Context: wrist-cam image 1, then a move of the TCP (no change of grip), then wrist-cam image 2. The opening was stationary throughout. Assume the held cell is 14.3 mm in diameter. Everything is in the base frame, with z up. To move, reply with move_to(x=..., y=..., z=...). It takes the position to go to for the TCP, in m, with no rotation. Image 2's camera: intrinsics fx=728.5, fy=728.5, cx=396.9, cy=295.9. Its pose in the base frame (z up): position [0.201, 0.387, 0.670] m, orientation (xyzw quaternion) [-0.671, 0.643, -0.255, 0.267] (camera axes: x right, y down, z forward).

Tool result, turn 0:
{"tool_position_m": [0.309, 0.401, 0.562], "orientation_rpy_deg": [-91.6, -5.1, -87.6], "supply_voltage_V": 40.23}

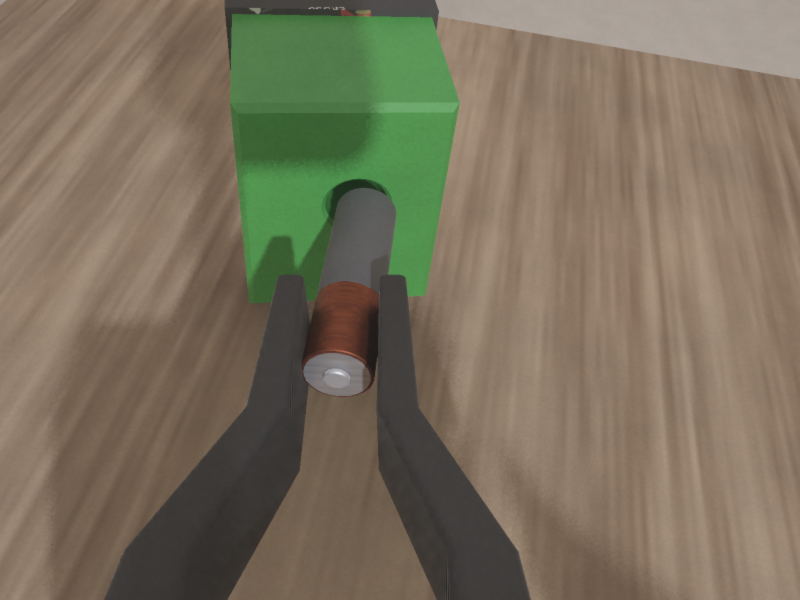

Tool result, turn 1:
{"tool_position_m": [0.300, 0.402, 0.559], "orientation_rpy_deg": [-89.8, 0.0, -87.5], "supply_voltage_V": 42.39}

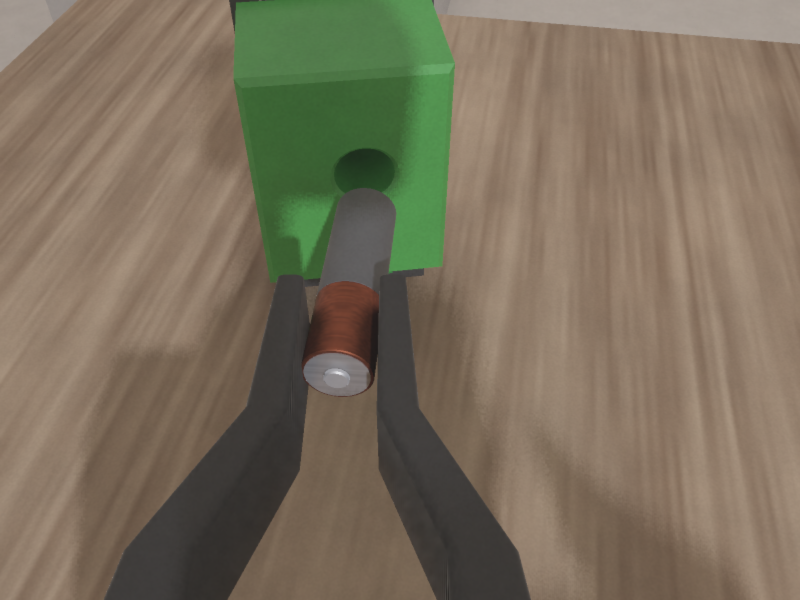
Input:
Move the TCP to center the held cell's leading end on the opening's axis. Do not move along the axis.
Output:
move_to(x=0.300, y=0.401, z=0.561)

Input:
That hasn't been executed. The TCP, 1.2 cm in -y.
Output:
move_to(x=0.300, y=0.390, z=0.559)
